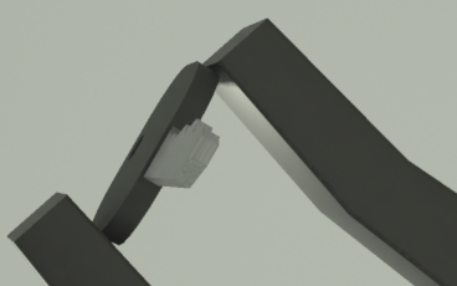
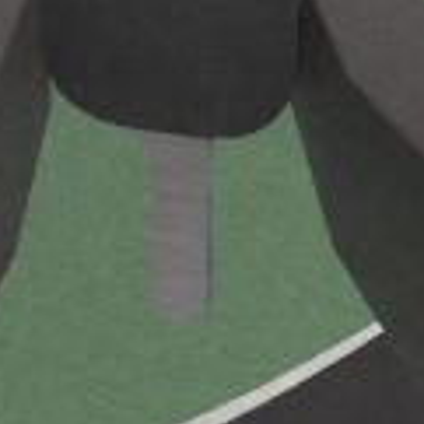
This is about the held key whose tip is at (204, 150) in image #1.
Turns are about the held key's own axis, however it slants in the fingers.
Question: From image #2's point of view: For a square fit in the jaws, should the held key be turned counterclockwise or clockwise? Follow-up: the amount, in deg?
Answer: Counterclockwise, 18°
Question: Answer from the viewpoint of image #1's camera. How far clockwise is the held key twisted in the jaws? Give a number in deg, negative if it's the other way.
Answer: -18
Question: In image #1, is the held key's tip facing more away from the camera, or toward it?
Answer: Toward
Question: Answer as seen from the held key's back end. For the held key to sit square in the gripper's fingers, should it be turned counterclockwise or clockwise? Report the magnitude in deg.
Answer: Counterclockwise, 18°
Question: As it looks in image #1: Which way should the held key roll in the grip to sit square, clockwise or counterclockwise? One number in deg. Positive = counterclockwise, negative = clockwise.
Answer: -18
